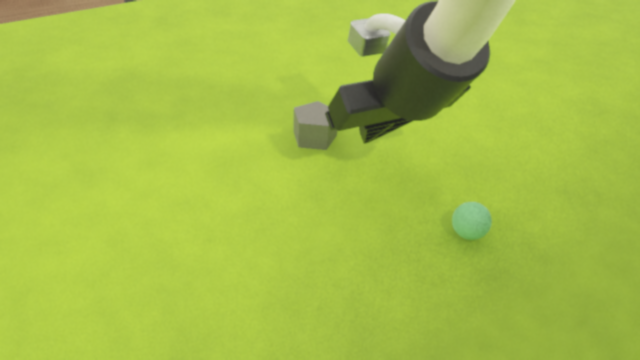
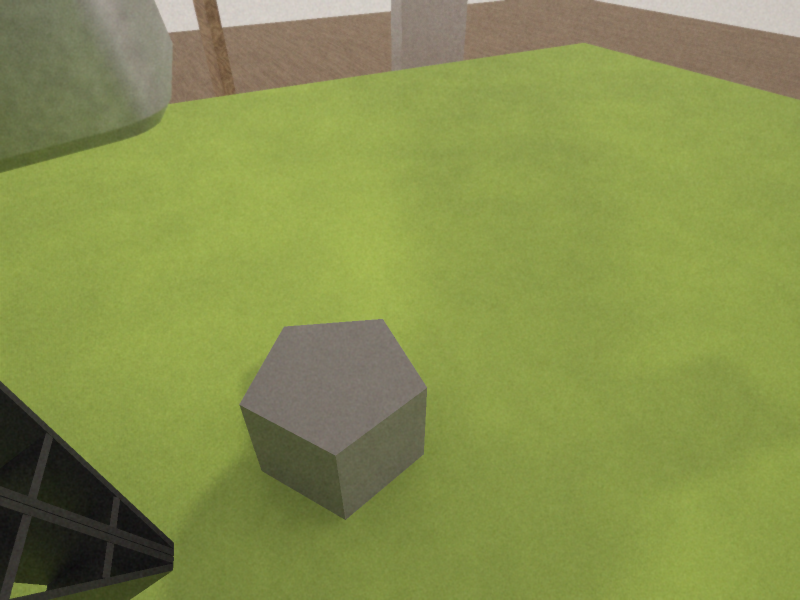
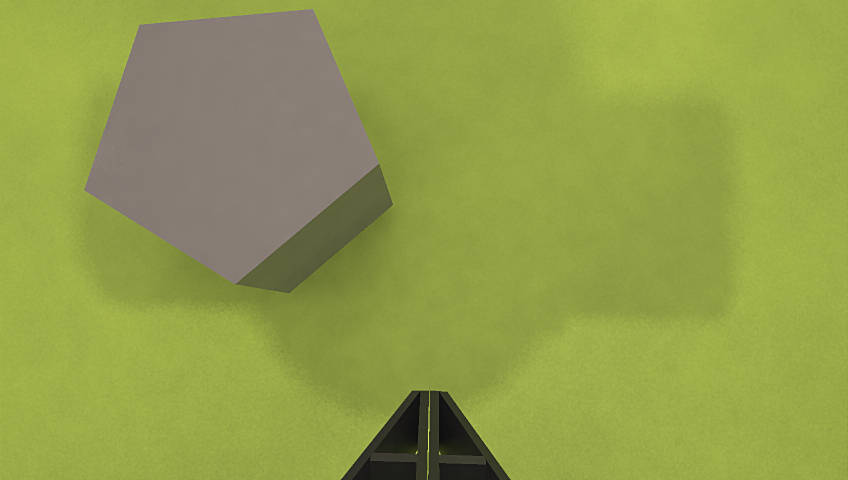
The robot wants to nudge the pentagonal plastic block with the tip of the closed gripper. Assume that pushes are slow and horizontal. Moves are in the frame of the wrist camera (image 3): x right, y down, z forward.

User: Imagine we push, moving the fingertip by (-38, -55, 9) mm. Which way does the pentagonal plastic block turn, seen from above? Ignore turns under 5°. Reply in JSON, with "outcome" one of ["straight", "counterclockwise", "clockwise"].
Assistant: {"outcome": "straight"}

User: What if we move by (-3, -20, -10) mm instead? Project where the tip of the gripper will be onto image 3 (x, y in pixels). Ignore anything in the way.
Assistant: (414, 323)
